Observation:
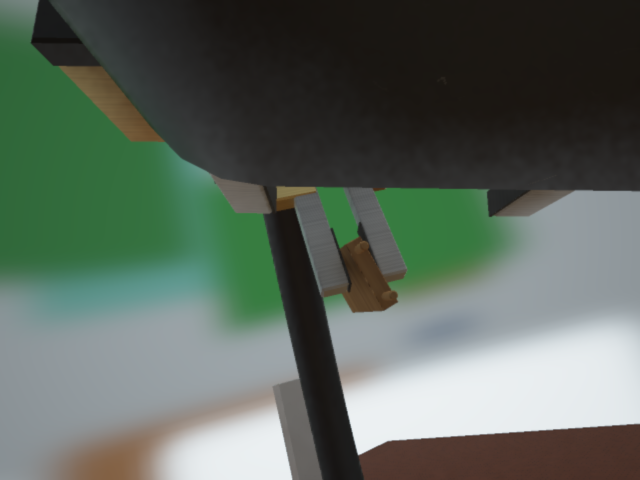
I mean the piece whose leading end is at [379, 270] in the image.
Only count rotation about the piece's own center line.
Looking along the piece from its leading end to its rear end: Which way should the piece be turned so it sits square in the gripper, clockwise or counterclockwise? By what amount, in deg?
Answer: Clockwise, 17 degrees
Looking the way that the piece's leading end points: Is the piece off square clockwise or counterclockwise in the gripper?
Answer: Clockwise
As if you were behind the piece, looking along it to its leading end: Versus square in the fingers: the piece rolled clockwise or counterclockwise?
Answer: Clockwise
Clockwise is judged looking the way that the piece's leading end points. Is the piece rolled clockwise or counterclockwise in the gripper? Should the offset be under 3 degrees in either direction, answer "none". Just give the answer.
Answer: Clockwise
